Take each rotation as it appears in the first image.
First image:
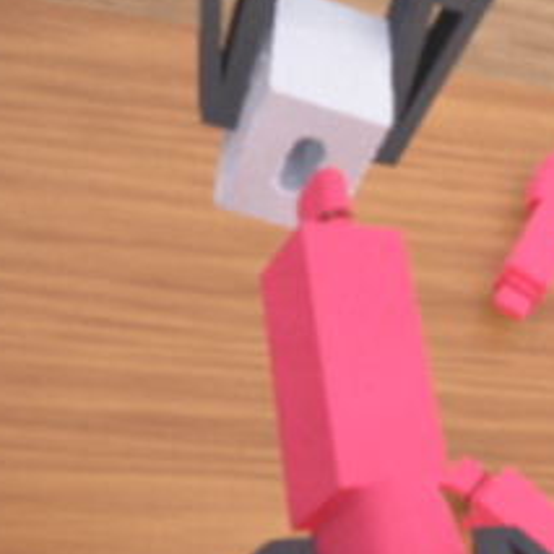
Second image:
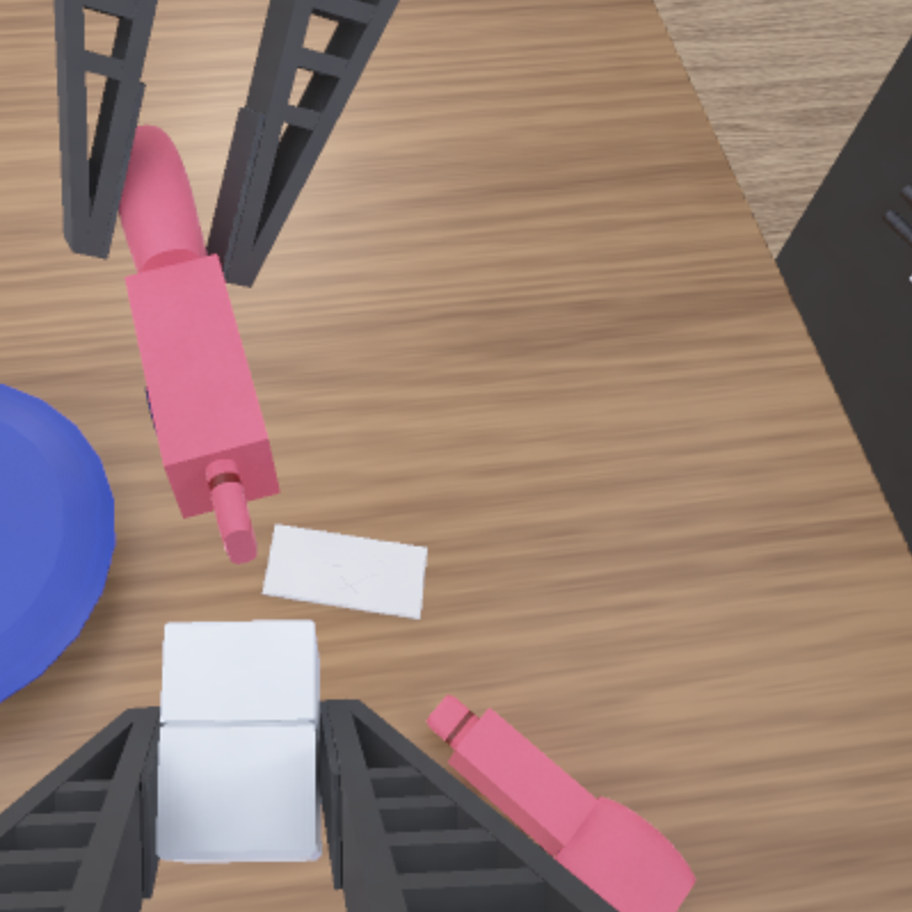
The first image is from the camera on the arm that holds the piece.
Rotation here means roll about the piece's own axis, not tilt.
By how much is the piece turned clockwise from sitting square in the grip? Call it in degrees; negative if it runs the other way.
28
